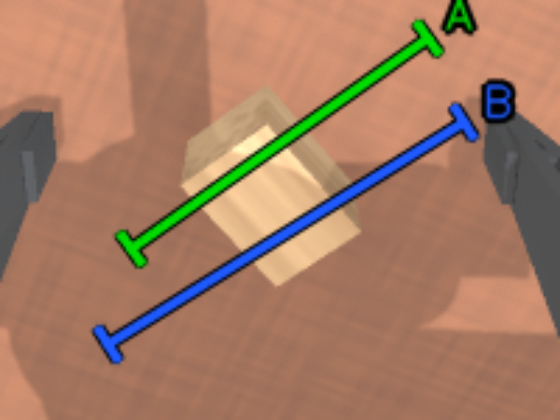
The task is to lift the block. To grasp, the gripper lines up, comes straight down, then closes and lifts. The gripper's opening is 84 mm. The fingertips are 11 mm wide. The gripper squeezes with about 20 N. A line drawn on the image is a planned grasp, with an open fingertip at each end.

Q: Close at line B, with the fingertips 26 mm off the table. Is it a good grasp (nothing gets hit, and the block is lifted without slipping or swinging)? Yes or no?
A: No
